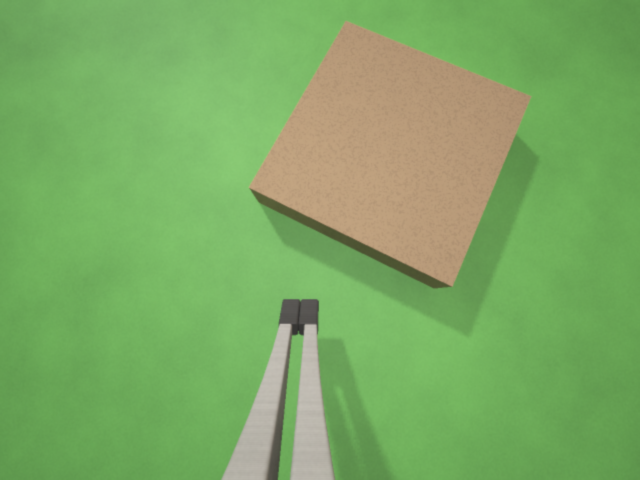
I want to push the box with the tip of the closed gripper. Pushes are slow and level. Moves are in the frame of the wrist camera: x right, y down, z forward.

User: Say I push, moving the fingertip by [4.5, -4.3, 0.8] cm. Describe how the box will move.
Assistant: It slides, and turns counterclockwise by about 15° (seen from above).

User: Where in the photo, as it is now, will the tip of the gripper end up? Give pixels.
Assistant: [397, 208]

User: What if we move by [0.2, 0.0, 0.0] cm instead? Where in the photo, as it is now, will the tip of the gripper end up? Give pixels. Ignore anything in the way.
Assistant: [306, 304]

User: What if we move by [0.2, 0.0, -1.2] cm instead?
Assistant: [303, 310]

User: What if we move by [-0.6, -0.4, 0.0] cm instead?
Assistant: [286, 296]

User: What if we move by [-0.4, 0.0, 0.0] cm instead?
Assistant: [292, 304]

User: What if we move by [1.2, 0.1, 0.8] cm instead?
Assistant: [327, 303]

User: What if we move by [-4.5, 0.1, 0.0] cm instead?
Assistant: [198, 306]

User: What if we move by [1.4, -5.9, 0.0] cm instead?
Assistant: [333, 171]
